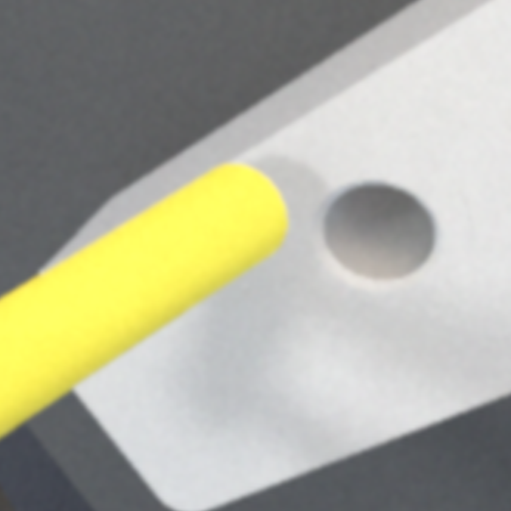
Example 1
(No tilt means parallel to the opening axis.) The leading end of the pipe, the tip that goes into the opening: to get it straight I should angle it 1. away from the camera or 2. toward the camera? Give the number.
1

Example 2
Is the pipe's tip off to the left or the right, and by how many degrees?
The right, 13°

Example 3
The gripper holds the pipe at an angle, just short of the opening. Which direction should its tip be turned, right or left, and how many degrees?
Left, 13 degrees

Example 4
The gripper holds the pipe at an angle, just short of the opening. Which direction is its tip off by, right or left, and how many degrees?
Right, 13 degrees

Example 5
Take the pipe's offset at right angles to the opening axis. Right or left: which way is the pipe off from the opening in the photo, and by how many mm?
Left, 15 mm
